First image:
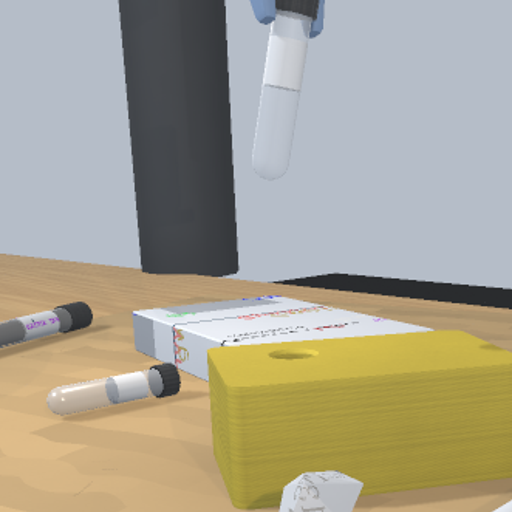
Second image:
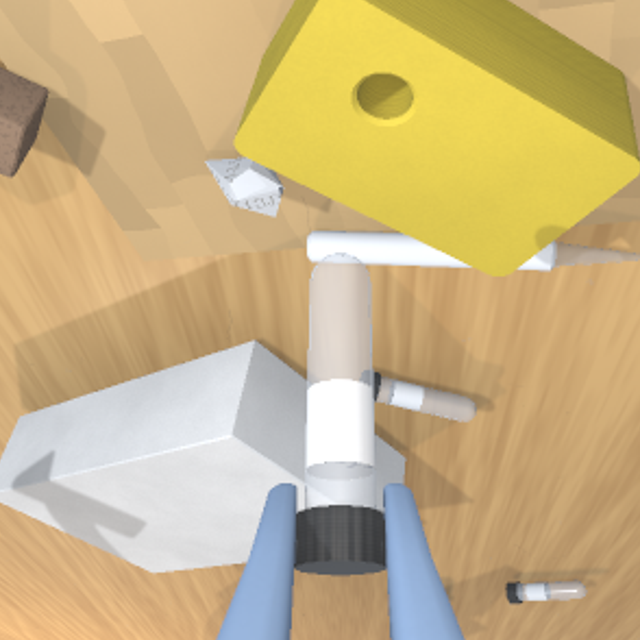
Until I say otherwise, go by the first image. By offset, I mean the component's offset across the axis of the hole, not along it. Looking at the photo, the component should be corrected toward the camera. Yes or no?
Yes
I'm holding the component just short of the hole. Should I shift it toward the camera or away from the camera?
I should shift it toward the camera.
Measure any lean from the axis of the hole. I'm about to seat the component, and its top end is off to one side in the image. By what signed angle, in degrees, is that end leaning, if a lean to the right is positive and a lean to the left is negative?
11°
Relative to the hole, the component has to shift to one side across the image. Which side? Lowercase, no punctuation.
right
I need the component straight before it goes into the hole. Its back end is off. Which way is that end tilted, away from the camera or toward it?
Toward the camera.
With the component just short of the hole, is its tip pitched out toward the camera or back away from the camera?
Back away from the camera
